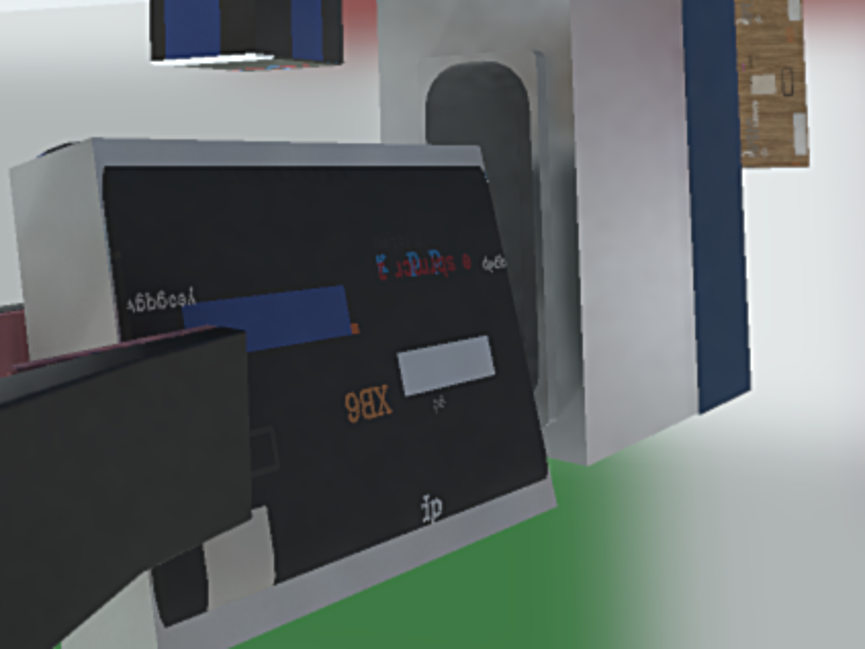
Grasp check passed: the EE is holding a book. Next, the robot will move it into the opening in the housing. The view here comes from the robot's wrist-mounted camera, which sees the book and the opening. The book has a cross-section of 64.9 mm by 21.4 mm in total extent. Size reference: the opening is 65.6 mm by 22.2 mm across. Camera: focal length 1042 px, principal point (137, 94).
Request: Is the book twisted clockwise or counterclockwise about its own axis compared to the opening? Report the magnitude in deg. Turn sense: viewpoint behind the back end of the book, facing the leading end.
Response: 12 degrees counterclockwise

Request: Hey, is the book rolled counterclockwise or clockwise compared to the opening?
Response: Counterclockwise

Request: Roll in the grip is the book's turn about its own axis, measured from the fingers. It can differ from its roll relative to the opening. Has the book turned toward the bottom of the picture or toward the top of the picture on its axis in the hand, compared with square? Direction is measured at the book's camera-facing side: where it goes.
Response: Up

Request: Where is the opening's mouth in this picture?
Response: (479, 233)

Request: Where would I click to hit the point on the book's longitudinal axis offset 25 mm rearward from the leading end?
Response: (389, 336)

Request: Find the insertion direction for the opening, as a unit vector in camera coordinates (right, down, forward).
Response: [0.75, 0.01, 0.66]

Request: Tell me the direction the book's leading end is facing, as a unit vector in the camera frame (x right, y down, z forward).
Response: [0.76, 0.04, 0.65]

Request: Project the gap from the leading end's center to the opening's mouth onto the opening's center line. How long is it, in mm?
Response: 4.4 mm

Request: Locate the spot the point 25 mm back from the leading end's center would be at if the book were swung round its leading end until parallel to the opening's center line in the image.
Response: (390, 340)

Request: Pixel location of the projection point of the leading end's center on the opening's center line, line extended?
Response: (466, 235)

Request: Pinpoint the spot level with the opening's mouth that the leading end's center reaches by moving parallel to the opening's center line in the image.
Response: (481, 318)
